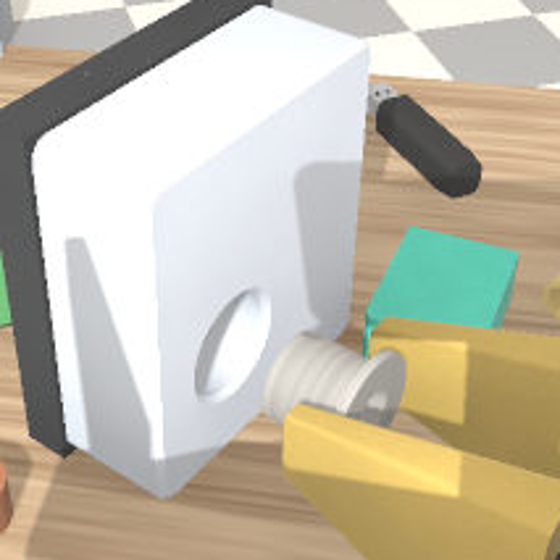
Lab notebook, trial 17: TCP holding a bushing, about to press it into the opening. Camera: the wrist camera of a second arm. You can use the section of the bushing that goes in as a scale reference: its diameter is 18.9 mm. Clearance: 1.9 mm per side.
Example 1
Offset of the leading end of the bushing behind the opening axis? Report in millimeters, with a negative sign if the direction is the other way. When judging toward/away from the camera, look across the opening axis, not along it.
-0.2
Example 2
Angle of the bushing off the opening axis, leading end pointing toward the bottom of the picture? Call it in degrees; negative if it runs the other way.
0
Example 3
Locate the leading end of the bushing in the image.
(290, 374)
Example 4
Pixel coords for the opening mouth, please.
(233, 346)
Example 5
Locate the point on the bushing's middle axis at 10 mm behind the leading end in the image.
(333, 396)
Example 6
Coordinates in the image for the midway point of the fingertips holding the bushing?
(332, 391)
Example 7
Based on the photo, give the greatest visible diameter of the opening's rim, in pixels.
113
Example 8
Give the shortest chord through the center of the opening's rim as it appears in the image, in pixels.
50
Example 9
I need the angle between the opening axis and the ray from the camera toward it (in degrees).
64
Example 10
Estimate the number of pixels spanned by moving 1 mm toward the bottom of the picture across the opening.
5.0
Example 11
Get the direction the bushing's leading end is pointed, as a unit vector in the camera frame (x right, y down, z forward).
[-0.79, -0.38, 0.48]
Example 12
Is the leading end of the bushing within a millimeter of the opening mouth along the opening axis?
No
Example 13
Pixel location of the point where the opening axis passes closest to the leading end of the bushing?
(289, 375)
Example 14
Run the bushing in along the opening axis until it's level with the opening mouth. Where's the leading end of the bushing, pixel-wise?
(234, 345)
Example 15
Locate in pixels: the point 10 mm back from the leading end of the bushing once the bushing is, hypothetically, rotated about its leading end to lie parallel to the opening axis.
(333, 396)
